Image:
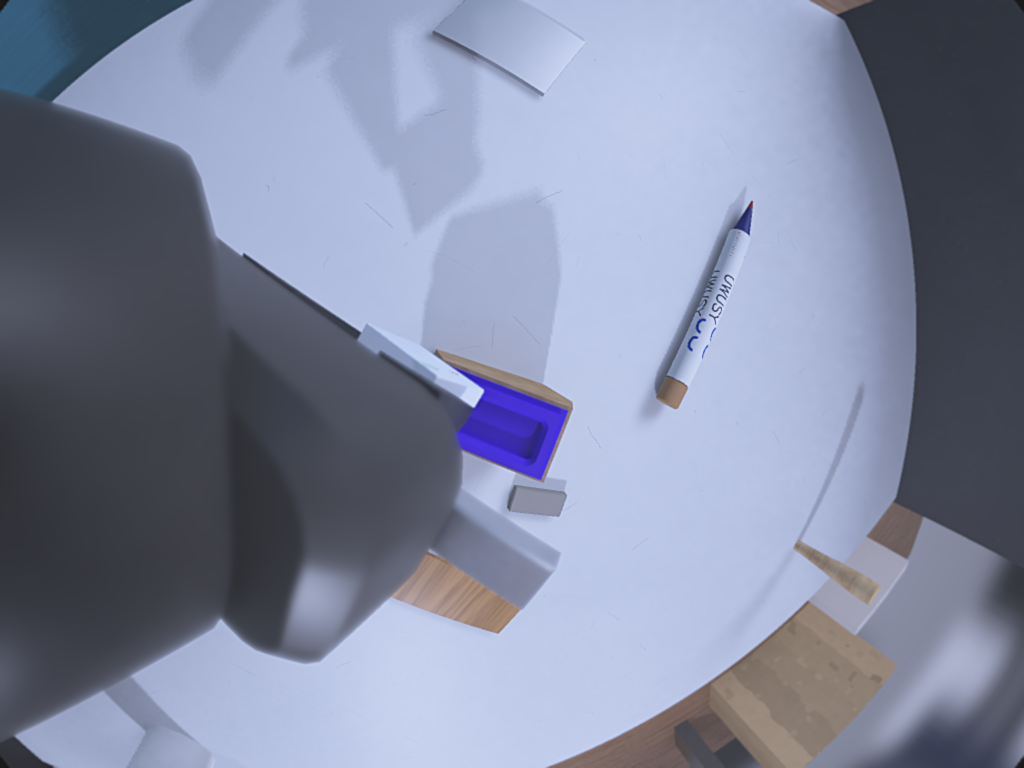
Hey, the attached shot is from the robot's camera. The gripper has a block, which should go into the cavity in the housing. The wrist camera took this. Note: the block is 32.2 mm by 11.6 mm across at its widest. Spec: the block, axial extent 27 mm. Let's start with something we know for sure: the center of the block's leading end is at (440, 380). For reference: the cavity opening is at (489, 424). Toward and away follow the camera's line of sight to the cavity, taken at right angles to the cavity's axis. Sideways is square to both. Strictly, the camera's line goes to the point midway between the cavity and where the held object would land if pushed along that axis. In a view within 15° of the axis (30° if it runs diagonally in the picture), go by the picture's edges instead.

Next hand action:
Tilt the block's rear end 16° toward the bottom of the picture and 8° toward the viewer, pivoting on its leading end. Twist it 11° anticlockwise, as seen from its rear end. Move the block 20.5 mm toward the bottom of the picture and 8.1 mm toward the viewer. Then push it straight in.
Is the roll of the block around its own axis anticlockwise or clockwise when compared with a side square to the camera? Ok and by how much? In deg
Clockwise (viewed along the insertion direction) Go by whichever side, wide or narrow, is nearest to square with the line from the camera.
Clockwise, 17°
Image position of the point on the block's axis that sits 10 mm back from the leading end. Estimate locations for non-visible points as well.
(423, 375)
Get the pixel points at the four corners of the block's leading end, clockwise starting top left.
(417, 343), (484, 390), (466, 421), (401, 371)
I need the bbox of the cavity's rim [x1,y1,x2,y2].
[437, 387, 544, 462]
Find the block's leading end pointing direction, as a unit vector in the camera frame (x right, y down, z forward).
[0.37, 0.15, 0.92]
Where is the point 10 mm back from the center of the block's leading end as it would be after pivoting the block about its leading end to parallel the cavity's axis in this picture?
(430, 382)
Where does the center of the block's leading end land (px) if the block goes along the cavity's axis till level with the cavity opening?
(445, 379)
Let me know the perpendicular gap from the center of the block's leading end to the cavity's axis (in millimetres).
22.0 mm
